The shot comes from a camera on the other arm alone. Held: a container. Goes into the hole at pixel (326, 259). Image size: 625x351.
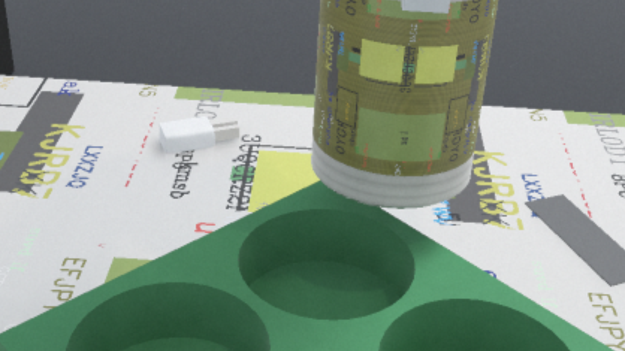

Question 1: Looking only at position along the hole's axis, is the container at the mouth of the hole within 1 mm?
No
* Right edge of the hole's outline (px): (415, 268)
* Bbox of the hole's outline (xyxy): [238, 209, 414, 320]
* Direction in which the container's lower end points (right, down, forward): [-0.05, 0.87, 0.49]
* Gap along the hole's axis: 0.0179 m
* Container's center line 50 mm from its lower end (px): (403, 44)

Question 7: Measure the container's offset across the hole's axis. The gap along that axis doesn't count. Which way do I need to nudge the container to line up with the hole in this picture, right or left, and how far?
Left, 19.9 mm
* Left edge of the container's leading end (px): (316, 162)
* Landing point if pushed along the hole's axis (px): (385, 208)

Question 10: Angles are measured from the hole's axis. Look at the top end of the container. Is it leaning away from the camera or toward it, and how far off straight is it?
Away from the camera, 3.0 degrees

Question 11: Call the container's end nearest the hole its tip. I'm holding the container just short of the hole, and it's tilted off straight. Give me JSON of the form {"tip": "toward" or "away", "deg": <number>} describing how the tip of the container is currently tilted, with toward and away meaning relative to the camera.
{"tip": "toward", "deg": 3.0}
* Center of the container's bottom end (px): (389, 169)

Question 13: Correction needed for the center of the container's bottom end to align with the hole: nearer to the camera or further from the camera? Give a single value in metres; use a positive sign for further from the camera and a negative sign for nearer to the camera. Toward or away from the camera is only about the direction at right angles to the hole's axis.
-0.0355

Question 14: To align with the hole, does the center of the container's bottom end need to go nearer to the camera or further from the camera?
Nearer
